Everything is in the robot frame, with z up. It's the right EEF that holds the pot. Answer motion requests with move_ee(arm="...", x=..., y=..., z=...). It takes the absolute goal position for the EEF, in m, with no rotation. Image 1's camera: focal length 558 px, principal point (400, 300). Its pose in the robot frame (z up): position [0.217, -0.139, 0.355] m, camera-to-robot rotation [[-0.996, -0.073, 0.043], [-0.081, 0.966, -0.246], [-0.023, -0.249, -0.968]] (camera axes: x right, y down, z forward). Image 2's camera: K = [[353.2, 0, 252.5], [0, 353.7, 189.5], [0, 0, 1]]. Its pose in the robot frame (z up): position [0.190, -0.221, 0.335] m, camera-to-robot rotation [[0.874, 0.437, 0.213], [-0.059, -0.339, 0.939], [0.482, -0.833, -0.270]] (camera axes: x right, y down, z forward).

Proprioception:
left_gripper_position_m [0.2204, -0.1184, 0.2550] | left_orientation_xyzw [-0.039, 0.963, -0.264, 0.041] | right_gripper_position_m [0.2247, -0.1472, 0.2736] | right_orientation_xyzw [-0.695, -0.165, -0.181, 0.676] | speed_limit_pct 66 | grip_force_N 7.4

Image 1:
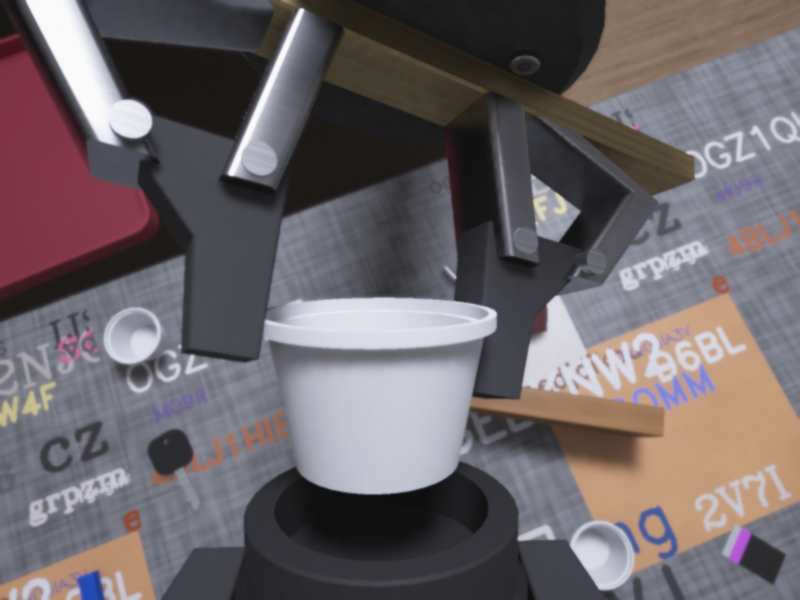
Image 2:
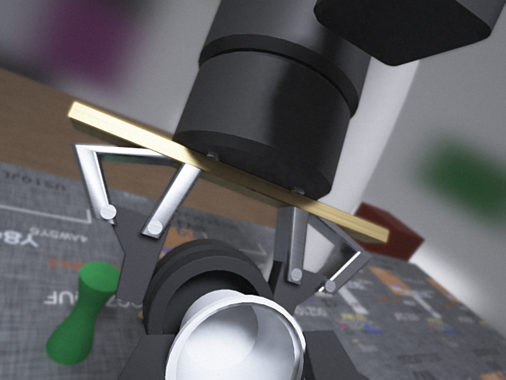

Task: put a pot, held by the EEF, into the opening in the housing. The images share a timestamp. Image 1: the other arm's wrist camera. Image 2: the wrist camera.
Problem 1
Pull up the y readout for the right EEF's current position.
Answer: -0.1472
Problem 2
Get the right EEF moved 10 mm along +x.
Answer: move_ee(arm="right", x=0.2347, y=-0.1472, z=0.2736)
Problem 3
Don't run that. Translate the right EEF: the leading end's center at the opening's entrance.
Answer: move_ee(arm="right", x=0.2236, y=-0.1408, z=0.2711)
